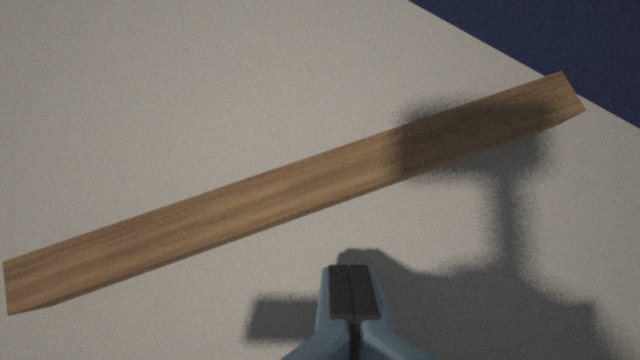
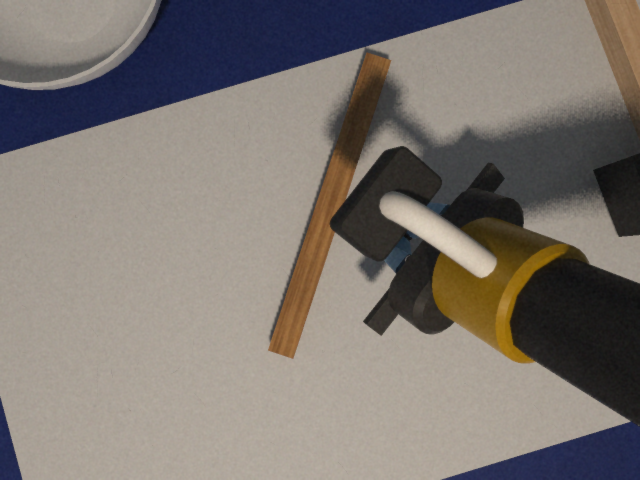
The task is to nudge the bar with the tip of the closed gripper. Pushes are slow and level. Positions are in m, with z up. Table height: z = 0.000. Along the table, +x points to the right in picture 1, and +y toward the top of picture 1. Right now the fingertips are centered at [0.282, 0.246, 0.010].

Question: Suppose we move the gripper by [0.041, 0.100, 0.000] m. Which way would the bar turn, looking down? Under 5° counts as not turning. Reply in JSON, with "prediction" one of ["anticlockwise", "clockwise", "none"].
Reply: {"prediction": "anticlockwise"}
